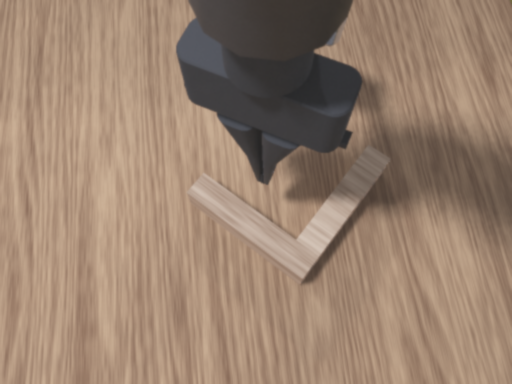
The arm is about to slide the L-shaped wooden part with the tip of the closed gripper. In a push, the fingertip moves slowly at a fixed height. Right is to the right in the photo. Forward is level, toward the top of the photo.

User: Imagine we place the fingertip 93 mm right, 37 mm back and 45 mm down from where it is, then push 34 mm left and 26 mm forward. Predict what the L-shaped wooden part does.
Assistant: It slides, and turns counterclockwise by about 10° (seen from above).
